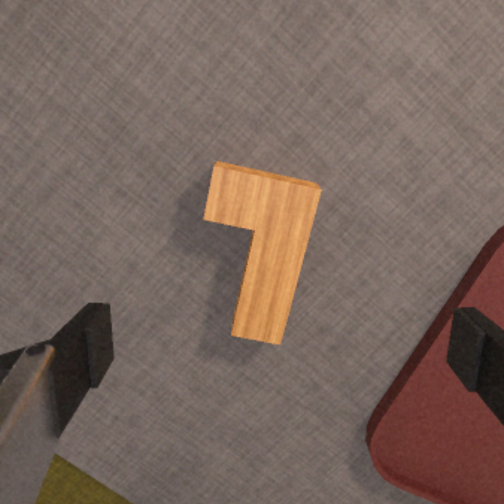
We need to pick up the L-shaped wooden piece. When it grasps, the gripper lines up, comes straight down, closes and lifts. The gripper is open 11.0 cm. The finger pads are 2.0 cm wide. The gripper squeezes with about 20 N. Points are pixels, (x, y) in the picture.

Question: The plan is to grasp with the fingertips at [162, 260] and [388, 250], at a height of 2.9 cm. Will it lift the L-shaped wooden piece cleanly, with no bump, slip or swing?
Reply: No
